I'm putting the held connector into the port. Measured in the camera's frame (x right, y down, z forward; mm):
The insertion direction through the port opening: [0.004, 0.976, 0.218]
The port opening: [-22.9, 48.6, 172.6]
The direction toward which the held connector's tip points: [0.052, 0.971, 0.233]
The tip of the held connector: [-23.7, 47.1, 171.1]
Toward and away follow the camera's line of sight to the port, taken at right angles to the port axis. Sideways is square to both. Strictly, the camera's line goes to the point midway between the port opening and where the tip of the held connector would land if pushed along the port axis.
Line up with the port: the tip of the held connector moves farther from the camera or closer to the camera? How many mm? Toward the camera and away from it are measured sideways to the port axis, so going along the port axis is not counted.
0.9 mm farther
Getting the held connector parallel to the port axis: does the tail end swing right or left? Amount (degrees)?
3° right
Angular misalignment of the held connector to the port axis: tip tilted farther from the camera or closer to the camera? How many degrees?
0°
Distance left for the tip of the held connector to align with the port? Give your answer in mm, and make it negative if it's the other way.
-1.0
